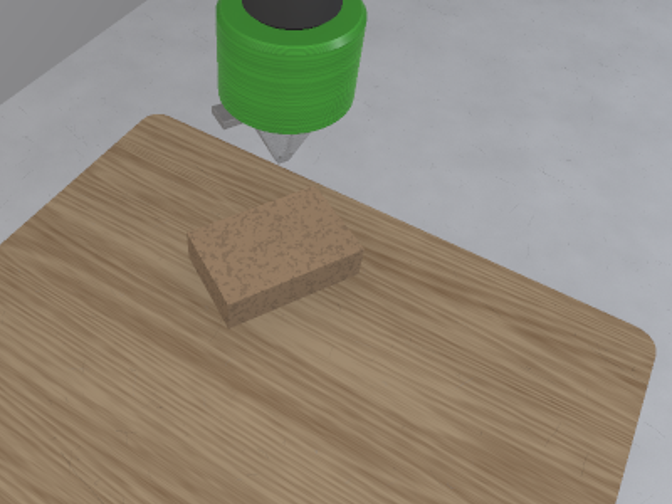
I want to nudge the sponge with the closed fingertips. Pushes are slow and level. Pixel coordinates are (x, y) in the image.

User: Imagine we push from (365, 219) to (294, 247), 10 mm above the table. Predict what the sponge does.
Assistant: It slides along with almost no turn.
